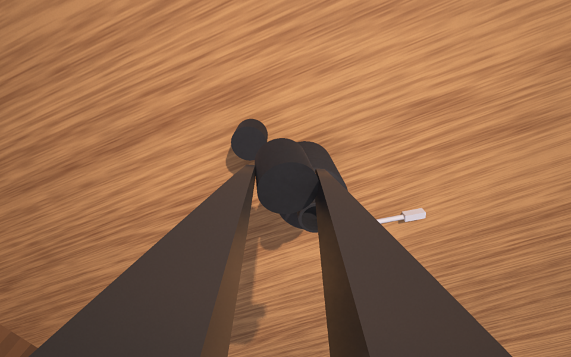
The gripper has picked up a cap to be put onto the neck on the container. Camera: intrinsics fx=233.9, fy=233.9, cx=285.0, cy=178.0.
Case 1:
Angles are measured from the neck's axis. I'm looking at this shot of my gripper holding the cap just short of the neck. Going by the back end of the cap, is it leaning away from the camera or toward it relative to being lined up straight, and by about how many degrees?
Away from the camera, 7°

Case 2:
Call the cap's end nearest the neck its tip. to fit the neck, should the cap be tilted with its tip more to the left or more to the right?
right

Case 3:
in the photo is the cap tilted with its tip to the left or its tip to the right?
left

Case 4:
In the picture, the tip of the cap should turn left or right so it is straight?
right

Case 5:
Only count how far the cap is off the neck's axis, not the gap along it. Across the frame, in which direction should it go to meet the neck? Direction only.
right

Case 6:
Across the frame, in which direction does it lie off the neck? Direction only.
left

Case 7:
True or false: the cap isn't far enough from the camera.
True

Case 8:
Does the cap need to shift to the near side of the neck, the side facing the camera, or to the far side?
far
